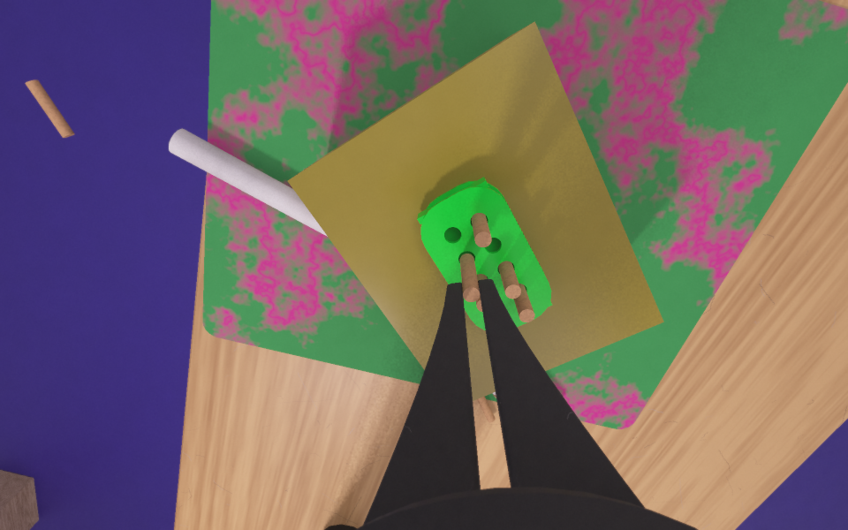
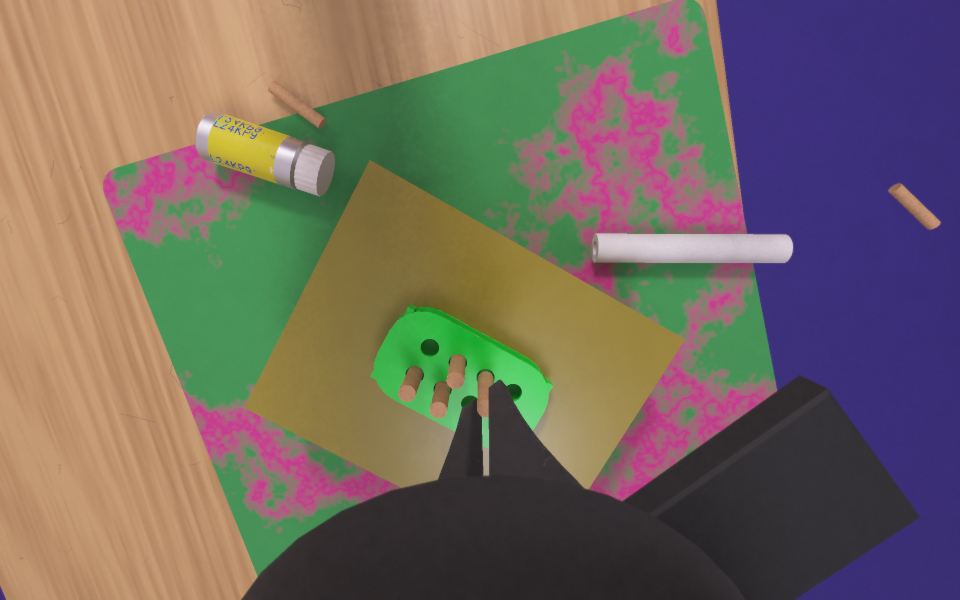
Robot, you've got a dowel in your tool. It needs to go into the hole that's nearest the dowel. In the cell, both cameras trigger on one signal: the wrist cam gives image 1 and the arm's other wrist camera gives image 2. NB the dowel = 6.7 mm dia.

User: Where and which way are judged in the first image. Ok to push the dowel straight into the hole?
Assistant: Yes. It's lined up and straight, so guide it straight in.
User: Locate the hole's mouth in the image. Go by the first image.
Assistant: (466, 258)
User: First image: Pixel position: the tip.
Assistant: (467, 260)
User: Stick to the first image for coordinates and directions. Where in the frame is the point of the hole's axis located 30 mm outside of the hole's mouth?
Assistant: (470, 288)
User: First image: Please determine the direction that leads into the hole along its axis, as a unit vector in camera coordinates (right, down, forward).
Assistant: [0.05, -0.42, 0.91]
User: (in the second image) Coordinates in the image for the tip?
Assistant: (485, 378)
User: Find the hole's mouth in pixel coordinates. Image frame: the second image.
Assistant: (485, 377)
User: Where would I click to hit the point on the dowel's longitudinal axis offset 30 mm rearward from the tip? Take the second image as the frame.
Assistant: (486, 405)
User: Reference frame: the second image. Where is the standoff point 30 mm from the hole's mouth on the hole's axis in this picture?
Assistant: (487, 404)
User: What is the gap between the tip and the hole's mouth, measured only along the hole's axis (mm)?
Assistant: 1.5 mm
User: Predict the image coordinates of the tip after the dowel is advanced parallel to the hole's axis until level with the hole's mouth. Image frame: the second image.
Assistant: (485, 377)
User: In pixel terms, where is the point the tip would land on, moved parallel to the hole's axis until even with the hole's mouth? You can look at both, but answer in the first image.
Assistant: (466, 258)
